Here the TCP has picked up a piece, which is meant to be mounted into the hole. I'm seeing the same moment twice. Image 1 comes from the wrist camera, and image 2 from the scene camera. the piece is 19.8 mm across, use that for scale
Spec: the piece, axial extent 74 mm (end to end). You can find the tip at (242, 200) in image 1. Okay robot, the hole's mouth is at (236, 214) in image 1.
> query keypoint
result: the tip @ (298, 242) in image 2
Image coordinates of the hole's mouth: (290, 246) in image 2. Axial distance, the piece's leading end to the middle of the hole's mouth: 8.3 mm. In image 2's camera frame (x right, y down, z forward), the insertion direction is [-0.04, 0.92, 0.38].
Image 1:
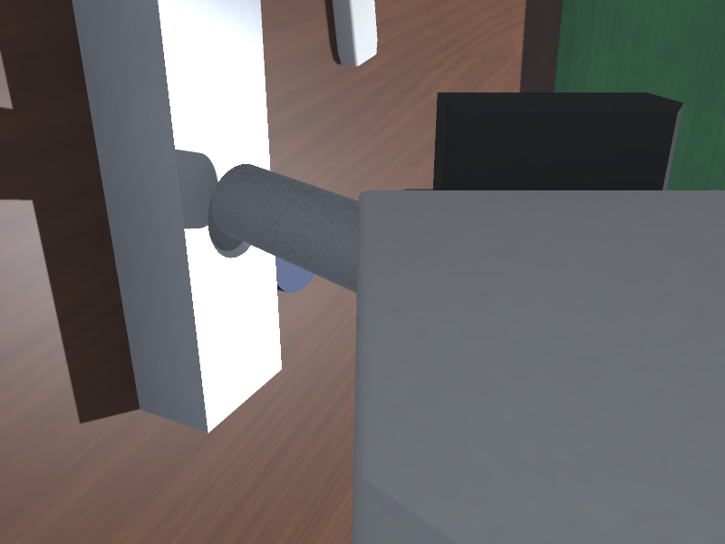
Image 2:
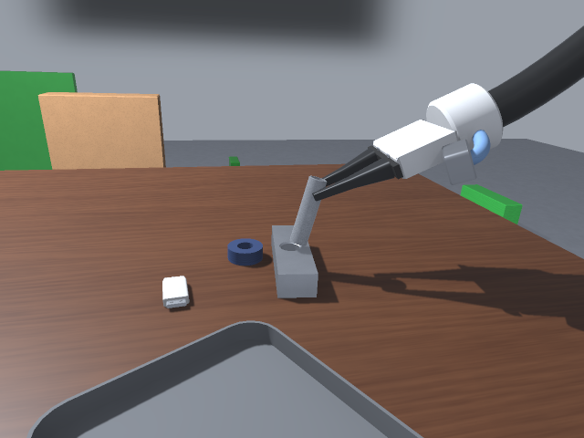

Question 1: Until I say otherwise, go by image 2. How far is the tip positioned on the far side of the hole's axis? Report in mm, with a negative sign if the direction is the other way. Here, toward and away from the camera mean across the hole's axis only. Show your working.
Image 2: tip at (298, 242), hole at (290, 246)
Image 1: tip at (242, 200), hole at (236, 214)
Let g be the gap along the axis, d the offset away from image 2's camera, and s the offset to the right in image 2
s ≈ 8.6 mm
In image 2 it looks 4.8 mm out along the axis: 0.91 g + 0.43 d = 4.8
In image 1 it looks -4.0 mm across the axis (down is positive): 0.97 d + 0.25 s = -4.0
Solving: g = 8.3 mm, d = -6.3 mm
So: -6.3
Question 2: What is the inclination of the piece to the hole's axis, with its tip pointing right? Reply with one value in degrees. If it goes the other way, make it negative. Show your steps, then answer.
Tip at (298, 242)
50 mm back along its center line: (311, 200)
If it were straight, that would be at (300, 199)
The difference has a component of 11.4 px right
At about 0.93 px/mm, that's 11.4 / 0.93 = 12.3 mm
Its back end leans asin(12.3 / 50) = 14° that way, so its tip points left
So: -14
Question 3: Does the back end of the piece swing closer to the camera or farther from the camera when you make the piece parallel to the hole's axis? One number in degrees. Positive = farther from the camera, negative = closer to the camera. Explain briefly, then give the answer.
If it were straight, the piece would be seen about 65° from end-on
It's seen about 72° from end-on
Its back end leans 72 - 65 = 7° farther from the camera, so its tip points closer to the camera
So: -7
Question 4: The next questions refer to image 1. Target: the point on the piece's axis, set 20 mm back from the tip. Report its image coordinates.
(293, 220)
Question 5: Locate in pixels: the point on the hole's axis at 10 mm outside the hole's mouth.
(265, 219)
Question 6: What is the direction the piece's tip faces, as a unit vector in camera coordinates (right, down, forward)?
[-0.75, -0.32, 0.57]
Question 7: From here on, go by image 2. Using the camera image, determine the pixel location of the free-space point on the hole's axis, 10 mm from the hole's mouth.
(290, 238)
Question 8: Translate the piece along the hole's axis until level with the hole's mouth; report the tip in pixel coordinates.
(297, 248)
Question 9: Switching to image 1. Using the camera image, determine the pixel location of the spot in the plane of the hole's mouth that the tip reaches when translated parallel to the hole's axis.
(217, 196)
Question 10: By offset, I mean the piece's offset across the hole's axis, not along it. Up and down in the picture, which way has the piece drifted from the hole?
Up
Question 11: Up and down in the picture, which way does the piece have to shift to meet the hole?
Down
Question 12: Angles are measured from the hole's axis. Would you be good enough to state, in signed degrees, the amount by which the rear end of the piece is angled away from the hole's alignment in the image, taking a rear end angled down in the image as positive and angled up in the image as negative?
+9°
